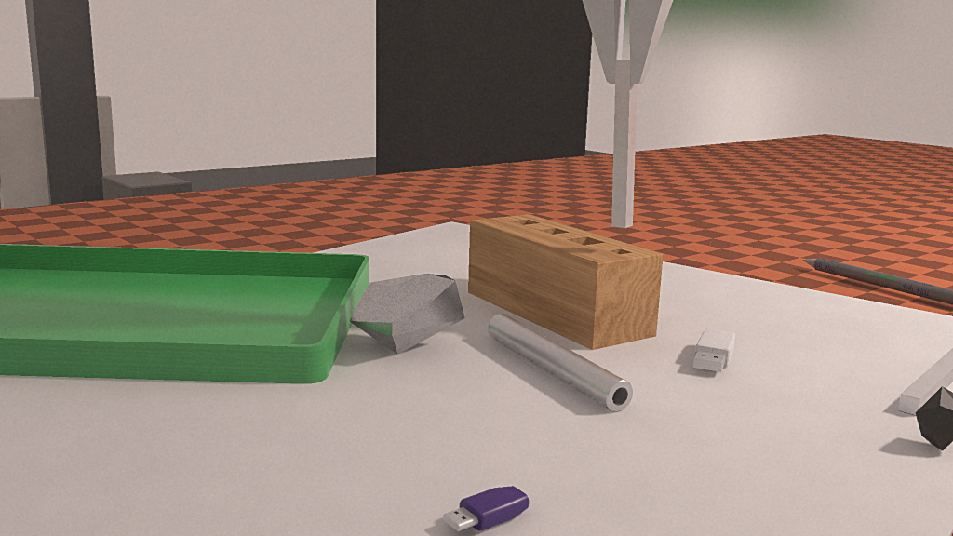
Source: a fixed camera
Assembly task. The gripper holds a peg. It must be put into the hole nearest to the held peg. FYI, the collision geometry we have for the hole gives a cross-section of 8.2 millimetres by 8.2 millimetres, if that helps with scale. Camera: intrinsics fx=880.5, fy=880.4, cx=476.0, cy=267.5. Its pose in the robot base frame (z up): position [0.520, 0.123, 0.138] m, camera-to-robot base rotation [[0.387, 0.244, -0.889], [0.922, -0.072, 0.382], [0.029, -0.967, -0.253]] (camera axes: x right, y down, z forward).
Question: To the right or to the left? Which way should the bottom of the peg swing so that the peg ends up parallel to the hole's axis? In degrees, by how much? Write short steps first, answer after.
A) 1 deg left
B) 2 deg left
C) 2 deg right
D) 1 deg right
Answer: Bottom at [622, 226]
50 mm back along its center line: [625, 119]
If it were straight, that would be at [629, 119]
The difference has a component of 4.7 px to the left
At about 2.21 px/mm, that's 4.7 / 2.21 = 2.1 mm
Its back end leans asin(2.1 / 50) = 2° that way, so its bottom points to the right
So: B

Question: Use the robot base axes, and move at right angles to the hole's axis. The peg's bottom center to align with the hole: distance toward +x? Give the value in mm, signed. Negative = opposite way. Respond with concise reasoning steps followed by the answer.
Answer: Move to the right ≈ 0.0 mm, along [0.54, 0.84, 0.00]
Move away from the viewer ≈ 0.1 mm, along [-0.84, 0.54, 0.00]
x: 0.0 × 0.54 + 0.1 × -0.84 = -0.1 mm
So: -0.1

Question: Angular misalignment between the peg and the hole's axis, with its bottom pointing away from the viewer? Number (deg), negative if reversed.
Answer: 0

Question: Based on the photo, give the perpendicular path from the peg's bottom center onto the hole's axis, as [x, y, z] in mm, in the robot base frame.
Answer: [-0.1, 0.1, 0.0]

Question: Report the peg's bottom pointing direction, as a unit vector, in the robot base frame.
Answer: [0.03, 0.03, -1.00]

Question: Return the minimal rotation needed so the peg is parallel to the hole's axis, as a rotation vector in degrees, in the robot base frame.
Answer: [-2, 2, 0]

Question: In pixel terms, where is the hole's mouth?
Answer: [620, 251]

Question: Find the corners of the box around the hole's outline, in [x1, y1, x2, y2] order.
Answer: [608, 249, 632, 254]

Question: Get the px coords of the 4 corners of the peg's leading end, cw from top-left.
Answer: [611, 227], [618, 224], [632, 226], [625, 228]

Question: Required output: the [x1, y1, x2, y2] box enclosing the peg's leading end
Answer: [611, 224, 632, 228]

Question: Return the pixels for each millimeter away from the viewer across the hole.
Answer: 0.5

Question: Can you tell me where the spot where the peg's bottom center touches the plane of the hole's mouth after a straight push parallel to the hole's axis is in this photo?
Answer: [620, 251]
